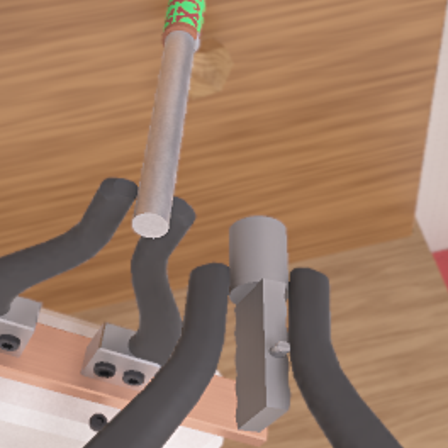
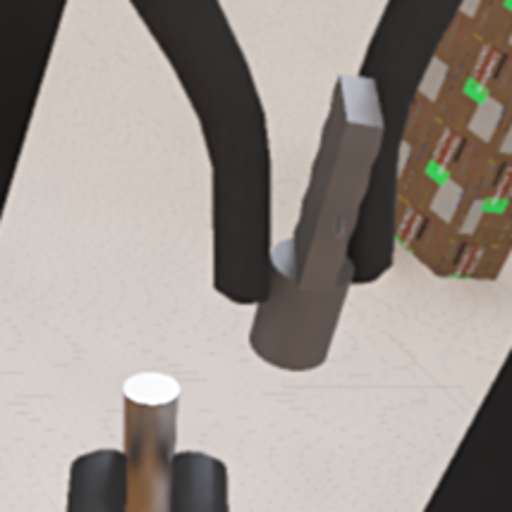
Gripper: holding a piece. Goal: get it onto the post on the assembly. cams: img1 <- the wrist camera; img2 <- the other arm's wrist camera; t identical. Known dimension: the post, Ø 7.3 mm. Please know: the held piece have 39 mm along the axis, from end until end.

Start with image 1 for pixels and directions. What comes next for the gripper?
Swing the piece's rear end 5 degrees left and 10 degrees toward the camera, pivoting on its leading end. Move the piece 21.1 mm left and 3.4 mm away from the camera. Then push it straight on.
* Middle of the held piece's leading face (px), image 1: [257, 230]
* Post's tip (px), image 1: [150, 225]
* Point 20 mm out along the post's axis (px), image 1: [137, 305]
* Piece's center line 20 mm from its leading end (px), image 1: [260, 321]
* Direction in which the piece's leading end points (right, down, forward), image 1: [-0.05, -0.84, 0.54]
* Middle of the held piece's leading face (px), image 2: [287, 346]
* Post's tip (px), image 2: [151, 388]
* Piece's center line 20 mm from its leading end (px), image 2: [322, 229]
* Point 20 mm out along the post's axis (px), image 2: [154, 254]
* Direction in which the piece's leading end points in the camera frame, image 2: [-0.20, 0.74, 0.64]
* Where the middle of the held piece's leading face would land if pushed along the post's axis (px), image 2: [287, 353]
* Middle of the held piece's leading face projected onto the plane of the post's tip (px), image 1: [257, 225]

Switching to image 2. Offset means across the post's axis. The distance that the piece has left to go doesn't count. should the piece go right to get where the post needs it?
no

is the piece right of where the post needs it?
yes

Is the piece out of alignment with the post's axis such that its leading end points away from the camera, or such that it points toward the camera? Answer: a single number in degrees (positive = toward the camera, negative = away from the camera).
-8

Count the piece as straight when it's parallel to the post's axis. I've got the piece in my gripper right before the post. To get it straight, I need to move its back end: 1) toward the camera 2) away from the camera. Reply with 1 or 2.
2
